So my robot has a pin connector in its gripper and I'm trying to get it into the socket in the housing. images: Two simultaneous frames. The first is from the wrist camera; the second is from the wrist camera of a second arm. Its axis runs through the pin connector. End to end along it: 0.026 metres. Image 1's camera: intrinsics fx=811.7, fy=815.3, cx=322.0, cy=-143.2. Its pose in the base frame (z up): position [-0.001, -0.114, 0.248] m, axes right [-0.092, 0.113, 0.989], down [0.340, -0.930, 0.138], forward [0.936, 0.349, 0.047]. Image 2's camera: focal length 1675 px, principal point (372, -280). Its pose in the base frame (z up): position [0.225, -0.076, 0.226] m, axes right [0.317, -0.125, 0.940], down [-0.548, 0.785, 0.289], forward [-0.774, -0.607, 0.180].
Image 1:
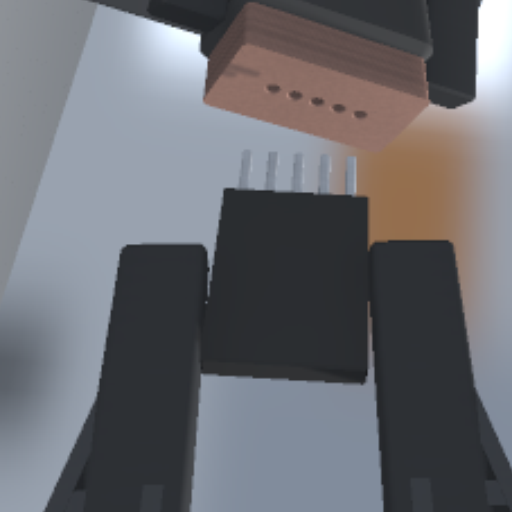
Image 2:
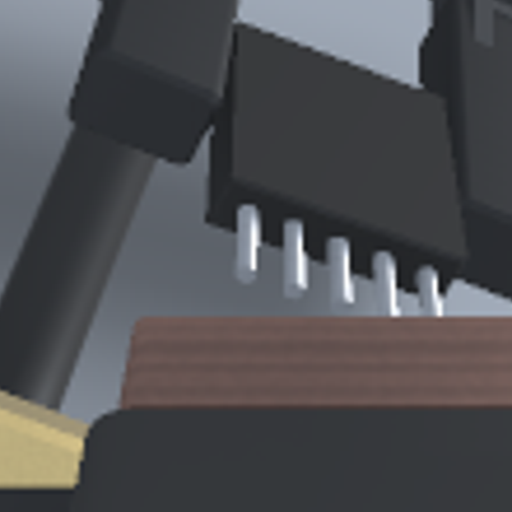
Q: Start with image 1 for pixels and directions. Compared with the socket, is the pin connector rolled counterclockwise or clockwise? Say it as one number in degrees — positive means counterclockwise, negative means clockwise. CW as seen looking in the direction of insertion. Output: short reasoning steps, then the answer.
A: Across its tip, its midline runs from (243, 152) to (355, 158)
Matched to the socket, that would run from (248, 138) to (349, 171)
So it's rolled about 26° counterclockwise
So: 26
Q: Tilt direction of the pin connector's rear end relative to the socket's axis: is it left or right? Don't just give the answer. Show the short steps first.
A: Tip at (299, 155)
20 mm back along its center line: (287, 312)
If it were straight, that would be at (296, 313)
The difference has a component of 9.1 px left
At about 8.59 px/mm, that's 9.1 / 8.59 = 1.1 mm
Its rear end leans asin(1.1 / 20) = 3° that way, so its tip points right
So: Left
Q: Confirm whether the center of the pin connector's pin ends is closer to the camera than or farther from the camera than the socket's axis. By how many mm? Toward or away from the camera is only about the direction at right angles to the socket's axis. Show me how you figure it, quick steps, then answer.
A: Image 1: tip at (299, 155), socket at (316, 102)
Image 2: tip at (341, 307), socket at (372, 412)
Let g be the gap along the axis, d the offset away from image 1's camera, and s the offset to the right in image 1
s ≈ -2.3 mm
In image 1 it looks 6.9 mm out along the axis: 0.83 g + 0.56 d + 0.01 s = 6.9
In image 2 it looks -2.1 mm across the axis (right is positive): 0.45 d + 0.89 s = -2.1
Solving: g = 8.4 mm, d = -0.1 mm
So: 0.1 mm closer
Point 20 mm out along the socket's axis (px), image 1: (316, 242)
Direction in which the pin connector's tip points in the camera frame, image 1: [0.05, -0.62, 0.78]
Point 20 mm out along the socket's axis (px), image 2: (372, 207)
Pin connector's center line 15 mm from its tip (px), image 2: (334, 165)
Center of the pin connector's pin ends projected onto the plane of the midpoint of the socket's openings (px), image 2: (338, 400)
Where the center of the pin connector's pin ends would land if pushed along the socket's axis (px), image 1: (300, 102)
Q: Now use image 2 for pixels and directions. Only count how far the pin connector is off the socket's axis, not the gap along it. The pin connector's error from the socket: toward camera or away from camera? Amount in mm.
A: Toward camera, 1.0 mm.
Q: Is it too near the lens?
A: Yes
